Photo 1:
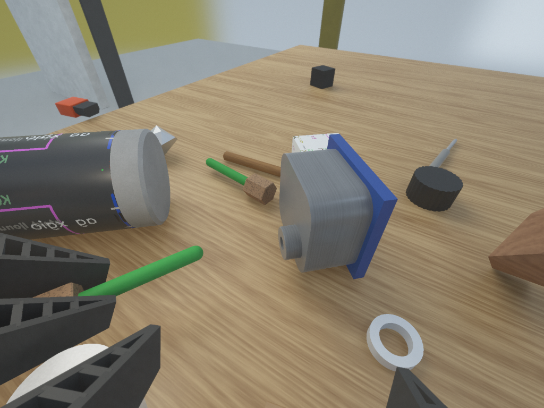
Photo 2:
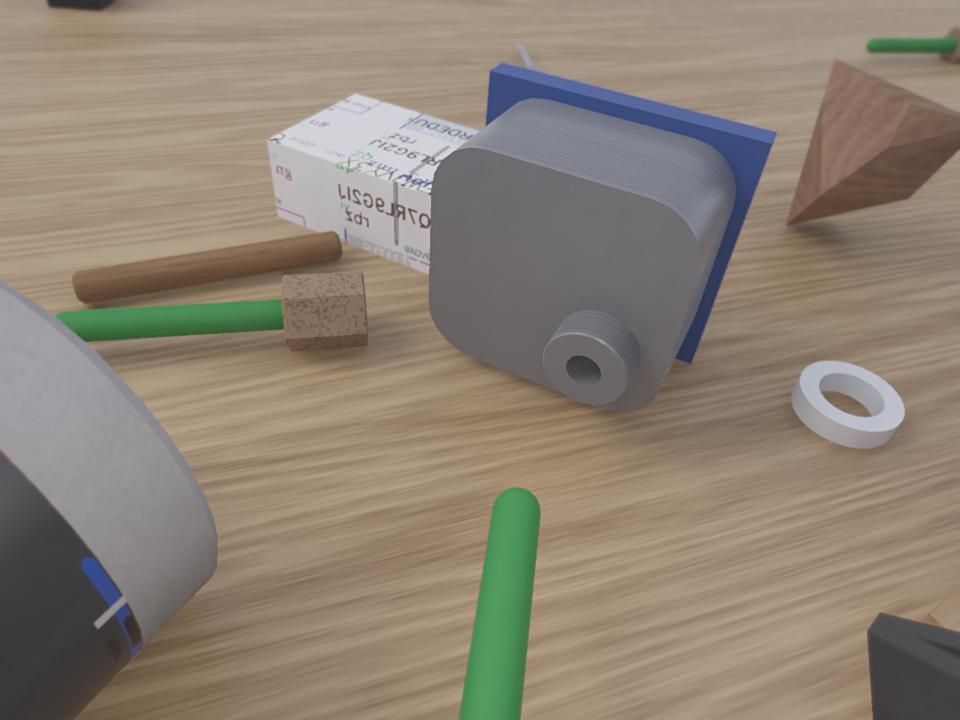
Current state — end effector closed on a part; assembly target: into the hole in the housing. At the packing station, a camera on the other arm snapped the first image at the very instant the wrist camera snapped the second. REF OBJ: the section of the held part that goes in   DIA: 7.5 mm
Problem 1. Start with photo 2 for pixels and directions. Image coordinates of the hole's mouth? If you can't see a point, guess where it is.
(583, 370)

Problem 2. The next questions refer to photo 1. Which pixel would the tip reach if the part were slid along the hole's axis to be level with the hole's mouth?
(284, 237)

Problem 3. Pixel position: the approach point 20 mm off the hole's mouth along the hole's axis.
(246, 248)

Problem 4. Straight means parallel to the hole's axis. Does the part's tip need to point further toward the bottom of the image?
Yes

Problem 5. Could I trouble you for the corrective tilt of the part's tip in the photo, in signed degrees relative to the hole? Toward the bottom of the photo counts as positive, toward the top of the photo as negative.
+15°

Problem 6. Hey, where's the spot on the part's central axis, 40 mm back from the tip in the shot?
(115, 287)

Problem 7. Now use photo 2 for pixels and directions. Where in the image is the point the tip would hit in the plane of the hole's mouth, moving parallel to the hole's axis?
(608, 344)

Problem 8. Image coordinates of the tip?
(519, 492)

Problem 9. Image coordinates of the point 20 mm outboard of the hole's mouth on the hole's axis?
(545, 432)

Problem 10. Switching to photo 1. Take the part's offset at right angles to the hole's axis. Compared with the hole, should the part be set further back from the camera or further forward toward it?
Further back

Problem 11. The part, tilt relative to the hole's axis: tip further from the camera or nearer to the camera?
Further

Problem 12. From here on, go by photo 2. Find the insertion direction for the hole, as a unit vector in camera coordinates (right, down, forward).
[0.46, -0.57, 0.68]

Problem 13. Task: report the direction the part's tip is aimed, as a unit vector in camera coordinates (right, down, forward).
[0.15, -0.66, 0.73]

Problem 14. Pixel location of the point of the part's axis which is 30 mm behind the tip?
(494, 683)

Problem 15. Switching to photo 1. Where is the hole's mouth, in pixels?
(281, 243)

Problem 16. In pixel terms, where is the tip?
(202, 250)

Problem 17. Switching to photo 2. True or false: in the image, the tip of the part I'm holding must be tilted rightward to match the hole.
True
